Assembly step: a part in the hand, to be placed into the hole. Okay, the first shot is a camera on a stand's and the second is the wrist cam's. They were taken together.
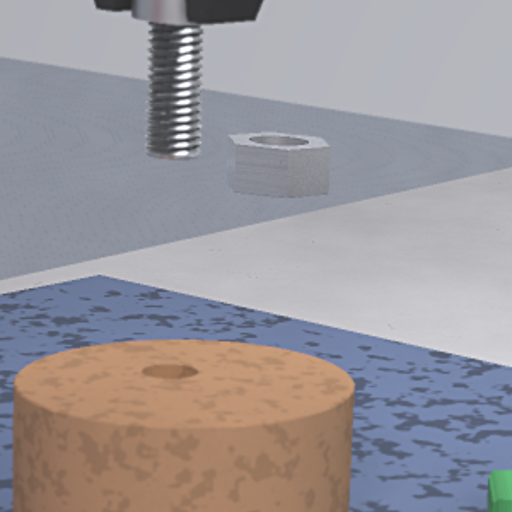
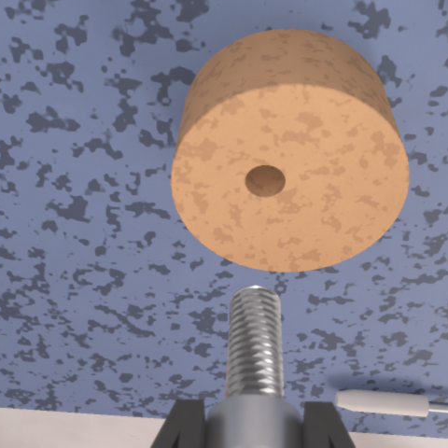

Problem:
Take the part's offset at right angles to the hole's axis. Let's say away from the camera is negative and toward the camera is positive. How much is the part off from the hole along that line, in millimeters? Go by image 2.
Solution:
+2 mm
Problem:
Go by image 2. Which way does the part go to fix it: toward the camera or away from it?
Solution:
Away from the camera, 2 mm.
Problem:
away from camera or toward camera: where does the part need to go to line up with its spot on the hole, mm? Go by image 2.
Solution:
away from camera, 2 mm
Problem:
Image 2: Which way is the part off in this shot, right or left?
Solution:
It's off to the left.
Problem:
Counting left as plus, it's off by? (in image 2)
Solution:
2 mm
